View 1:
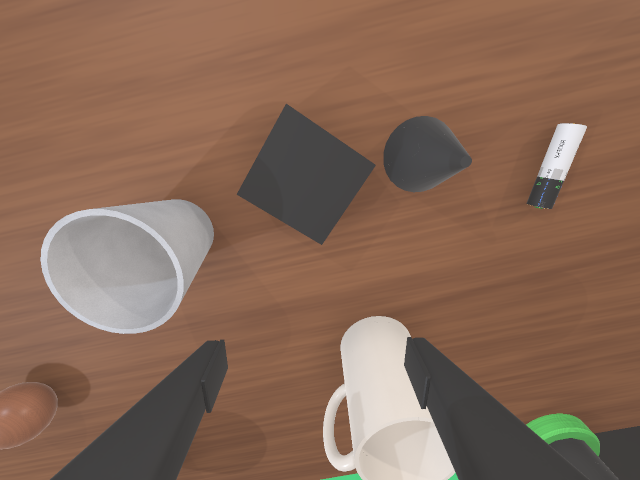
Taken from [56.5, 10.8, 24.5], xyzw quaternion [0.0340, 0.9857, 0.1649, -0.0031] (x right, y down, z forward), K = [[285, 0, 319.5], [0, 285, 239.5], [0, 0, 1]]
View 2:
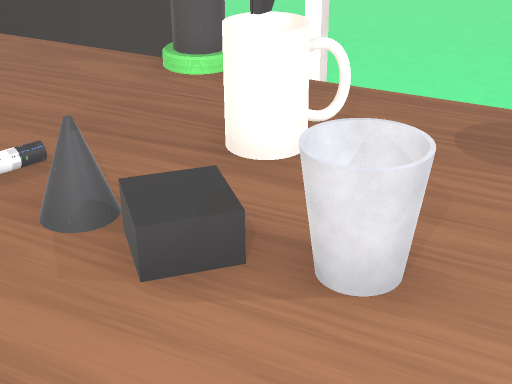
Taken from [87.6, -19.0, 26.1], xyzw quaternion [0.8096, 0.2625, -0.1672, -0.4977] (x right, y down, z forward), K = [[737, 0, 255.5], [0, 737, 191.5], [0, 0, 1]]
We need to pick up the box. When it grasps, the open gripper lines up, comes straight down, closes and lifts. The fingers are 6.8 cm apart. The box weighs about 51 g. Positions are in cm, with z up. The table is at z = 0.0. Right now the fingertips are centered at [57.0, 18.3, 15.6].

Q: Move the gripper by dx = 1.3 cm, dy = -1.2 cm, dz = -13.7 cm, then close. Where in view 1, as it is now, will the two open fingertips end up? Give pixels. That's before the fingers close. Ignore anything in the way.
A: [256, 225] and [339, 225]

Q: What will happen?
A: It slips out as the fingers close.

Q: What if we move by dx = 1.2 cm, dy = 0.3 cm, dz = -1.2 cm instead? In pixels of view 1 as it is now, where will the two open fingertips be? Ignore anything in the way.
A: [209, 340] and [369, 338]

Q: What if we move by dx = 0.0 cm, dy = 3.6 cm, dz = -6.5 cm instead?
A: [266, 326] and [372, 325]

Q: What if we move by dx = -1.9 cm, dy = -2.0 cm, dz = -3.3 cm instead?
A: [281, 264] and [426, 263]
